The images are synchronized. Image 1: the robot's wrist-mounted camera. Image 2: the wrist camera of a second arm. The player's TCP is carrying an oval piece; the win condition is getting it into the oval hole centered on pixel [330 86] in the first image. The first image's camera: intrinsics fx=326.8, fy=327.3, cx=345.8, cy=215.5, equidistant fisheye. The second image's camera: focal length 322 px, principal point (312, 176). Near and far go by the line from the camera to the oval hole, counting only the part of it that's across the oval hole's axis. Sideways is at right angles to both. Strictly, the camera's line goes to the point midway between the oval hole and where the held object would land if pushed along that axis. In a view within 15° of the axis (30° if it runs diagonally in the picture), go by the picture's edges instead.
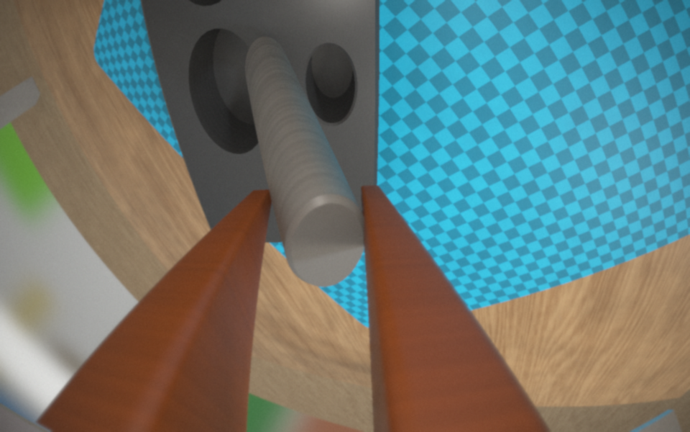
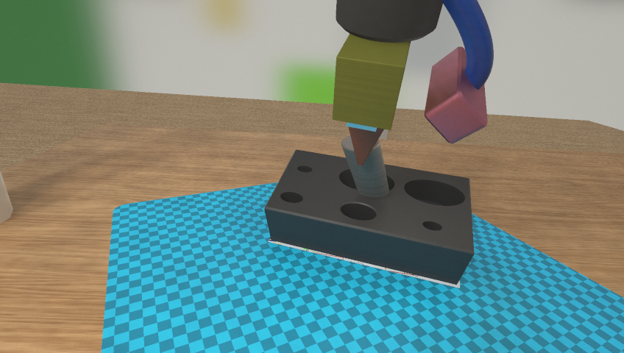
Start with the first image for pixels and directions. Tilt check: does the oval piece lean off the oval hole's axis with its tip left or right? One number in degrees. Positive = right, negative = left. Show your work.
Tip at (267, 73)
50 mm back along its center line: (293, 151)
If it were straight, that would be at (229, 133)
The difference has a component of 65.8 px right
At about 3.83 px/mm, that's 65.8 / 3.83 = 17.2 mm
Its rear end leans asin(17.2 / 50) = 20° that way, so its tip points left
So: -20
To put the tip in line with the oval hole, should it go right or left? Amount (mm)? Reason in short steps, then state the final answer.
Tip at (267, 73), oval hole at (330, 86)
Gap along the axis ≈ 8.6 mm
Pushed straight in, it lands at (272, 67)
Its miss has a component of 61.4 px left
Scale that way ≈ 2.44 px/mm
Offset = 61.4 / 2.44 = 25.2 mm
So: Right, 25.2 mm
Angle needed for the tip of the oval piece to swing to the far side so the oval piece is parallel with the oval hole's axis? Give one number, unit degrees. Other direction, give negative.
2
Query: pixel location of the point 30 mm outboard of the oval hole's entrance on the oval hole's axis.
(327, 115)
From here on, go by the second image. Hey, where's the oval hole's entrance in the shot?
(358, 210)
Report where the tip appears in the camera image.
(373, 190)
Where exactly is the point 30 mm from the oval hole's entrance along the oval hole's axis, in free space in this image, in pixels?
(360, 189)
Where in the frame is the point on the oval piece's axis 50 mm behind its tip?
(365, 163)
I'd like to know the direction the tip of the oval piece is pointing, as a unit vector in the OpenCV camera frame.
[0.28, 0.50, 0.82]
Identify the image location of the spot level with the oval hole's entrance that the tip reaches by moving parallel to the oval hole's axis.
(372, 196)
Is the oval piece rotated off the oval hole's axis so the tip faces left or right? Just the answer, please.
Right
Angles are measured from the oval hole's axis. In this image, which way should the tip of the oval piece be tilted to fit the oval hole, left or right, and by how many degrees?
Left, 11 degrees
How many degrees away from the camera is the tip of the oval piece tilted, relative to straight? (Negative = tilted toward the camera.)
17°
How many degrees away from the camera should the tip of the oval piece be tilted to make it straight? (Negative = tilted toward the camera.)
-17°
